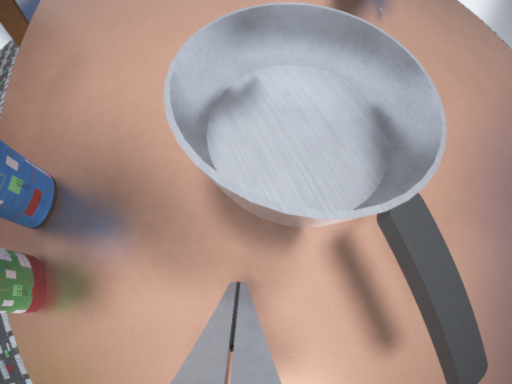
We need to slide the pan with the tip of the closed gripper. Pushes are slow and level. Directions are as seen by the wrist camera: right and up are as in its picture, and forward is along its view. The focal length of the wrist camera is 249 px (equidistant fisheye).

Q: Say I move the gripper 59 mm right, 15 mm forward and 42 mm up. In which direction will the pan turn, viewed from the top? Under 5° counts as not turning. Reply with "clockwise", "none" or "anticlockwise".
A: anticlockwise
